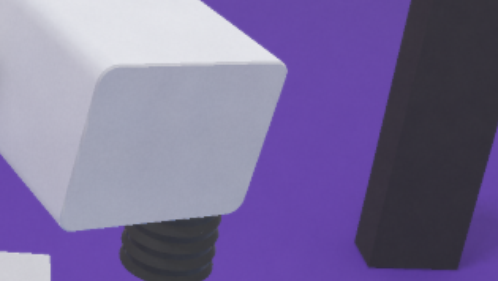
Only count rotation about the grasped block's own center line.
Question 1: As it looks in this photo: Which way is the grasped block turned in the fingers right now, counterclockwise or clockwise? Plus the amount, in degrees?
11 deg clockwise
